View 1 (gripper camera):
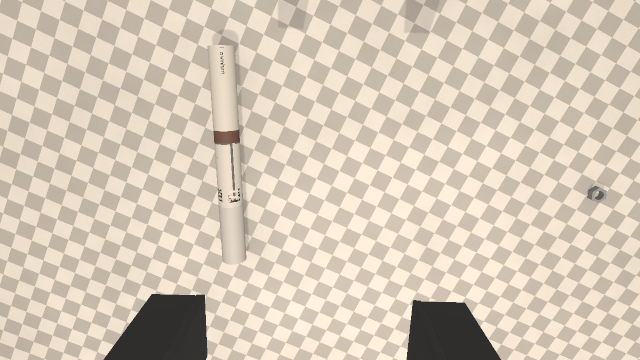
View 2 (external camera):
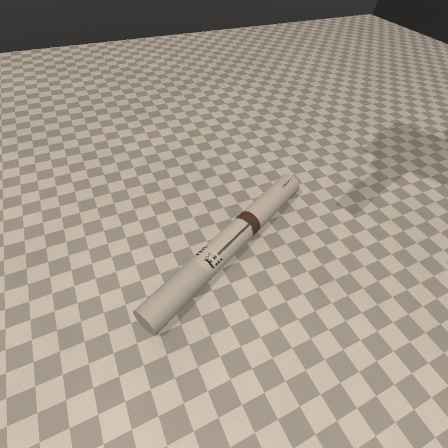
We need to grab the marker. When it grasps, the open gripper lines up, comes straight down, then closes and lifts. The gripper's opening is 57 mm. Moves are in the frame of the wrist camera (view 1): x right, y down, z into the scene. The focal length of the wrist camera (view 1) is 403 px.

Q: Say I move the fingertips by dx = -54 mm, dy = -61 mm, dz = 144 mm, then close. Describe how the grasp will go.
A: It's held firmly, and lifts cleanly.

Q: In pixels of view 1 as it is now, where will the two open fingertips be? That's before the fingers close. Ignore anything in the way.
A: (186, 148) and (275, 151)

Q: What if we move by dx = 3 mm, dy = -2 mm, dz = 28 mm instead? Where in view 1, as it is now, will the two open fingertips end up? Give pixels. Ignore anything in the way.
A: (237, 291) and (399, 296)

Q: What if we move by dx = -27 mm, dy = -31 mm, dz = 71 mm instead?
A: (191, 201) and (316, 205)

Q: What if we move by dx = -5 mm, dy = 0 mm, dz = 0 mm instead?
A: (188, 325) and (391, 330)

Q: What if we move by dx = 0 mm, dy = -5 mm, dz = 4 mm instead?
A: (211, 301) and (405, 306)
